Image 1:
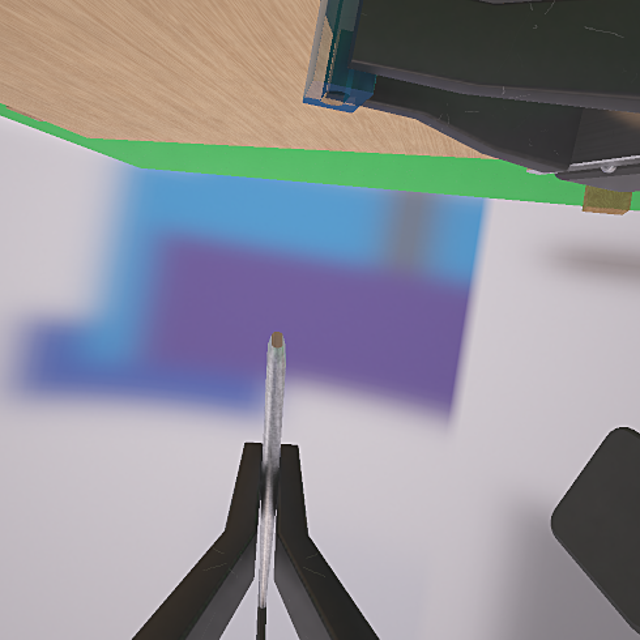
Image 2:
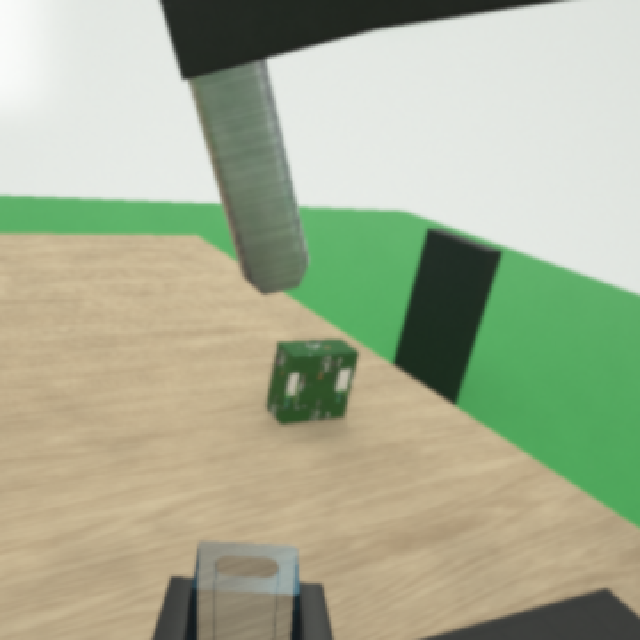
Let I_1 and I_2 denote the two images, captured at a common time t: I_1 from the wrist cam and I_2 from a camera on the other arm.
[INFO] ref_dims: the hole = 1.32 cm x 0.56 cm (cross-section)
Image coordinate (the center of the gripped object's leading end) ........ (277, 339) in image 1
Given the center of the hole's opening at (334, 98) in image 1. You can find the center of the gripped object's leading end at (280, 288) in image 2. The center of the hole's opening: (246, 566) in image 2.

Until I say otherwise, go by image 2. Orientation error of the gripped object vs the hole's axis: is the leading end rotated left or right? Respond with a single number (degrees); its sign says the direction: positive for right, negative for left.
15
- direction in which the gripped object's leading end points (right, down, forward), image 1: [0.06, -0.94, -0.35]
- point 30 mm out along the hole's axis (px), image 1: (311, 221)
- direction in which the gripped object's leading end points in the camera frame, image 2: [0.24, 0.85, 0.47]

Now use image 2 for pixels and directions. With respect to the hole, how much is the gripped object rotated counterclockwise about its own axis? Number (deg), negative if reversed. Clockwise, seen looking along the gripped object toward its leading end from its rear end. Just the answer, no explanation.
2
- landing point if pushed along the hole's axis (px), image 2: (265, 555)

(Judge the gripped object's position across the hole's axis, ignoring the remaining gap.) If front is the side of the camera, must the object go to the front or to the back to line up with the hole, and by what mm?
To the front, 3.5 mm.

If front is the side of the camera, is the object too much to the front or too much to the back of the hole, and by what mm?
Too much to the back, 3.5 mm.
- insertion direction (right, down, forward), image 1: [0.18, -0.98, -0.07]
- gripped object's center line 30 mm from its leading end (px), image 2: (238, 117)

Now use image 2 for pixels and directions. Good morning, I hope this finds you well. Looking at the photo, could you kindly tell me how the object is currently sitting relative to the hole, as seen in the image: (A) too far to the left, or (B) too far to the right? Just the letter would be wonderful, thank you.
B

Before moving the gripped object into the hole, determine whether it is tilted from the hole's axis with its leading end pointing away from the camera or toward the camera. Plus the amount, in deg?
away, 9 deg

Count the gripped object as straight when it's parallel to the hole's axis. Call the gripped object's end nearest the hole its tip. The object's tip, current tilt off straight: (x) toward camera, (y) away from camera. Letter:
y
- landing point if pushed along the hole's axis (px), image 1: (323, 91)
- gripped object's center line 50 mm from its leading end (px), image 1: (268, 494)

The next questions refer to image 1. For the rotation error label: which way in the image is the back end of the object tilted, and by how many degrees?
Right, 6°
